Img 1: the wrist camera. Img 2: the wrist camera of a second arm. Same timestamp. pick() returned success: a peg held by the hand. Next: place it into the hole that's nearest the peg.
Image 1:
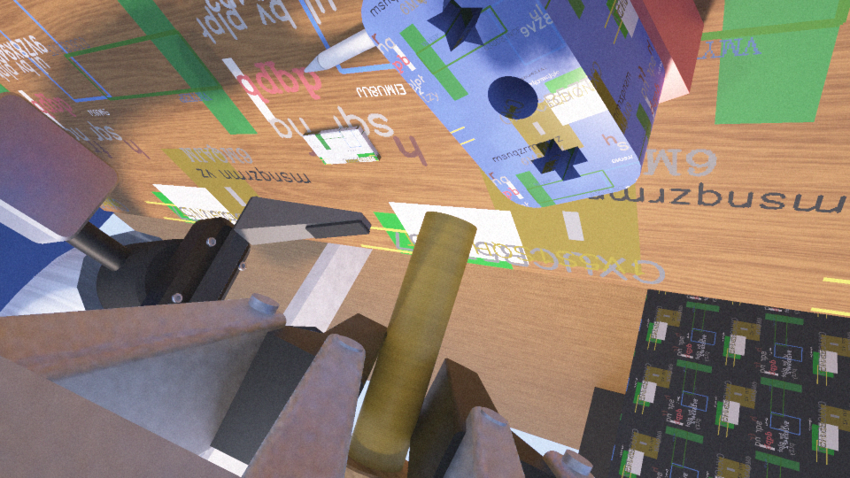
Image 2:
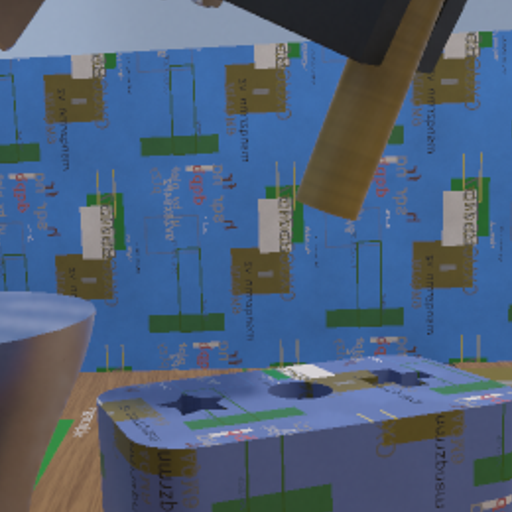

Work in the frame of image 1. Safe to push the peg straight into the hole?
Not yet. Swing the peg's tail end 8° left and 20° towards the camera, pivoting on its tip. Shift the peg 7.1 mm towards the camera. Then guide it straight in.
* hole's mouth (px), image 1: (512, 98)
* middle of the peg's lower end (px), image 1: (451, 221)
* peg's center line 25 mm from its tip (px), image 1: (420, 317)
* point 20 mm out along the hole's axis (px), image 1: (488, 148)
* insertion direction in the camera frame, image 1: [0.40, -0.79, 0.48]
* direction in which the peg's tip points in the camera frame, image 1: [0.31, -0.94, 0.14]
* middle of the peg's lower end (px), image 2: (325, 209)
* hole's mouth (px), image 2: (299, 390)
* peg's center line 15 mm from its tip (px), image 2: (351, 141)
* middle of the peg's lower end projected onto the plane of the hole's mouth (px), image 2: (327, 394)
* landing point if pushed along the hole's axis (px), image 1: (503, 115)
